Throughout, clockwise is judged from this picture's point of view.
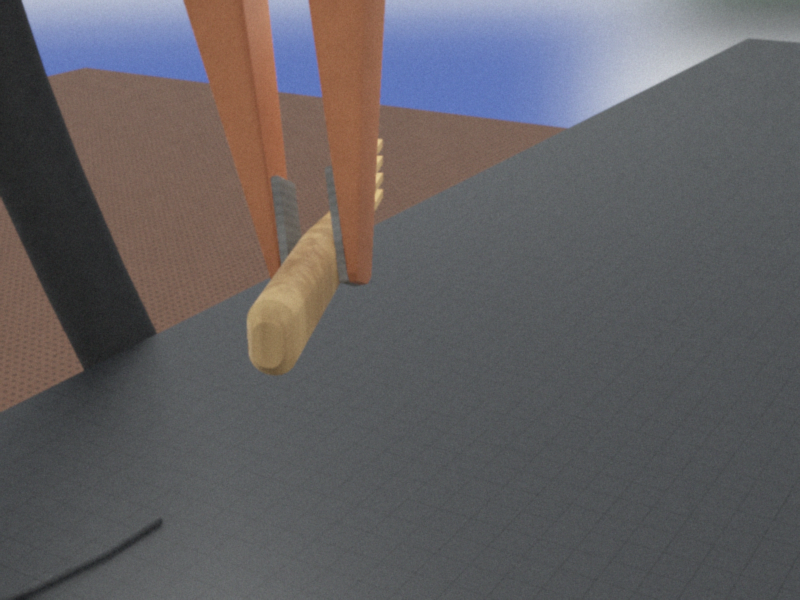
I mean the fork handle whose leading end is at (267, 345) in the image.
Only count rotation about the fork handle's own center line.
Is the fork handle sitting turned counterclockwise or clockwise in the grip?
clockwise
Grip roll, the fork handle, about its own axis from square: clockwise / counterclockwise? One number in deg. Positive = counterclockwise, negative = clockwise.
-12
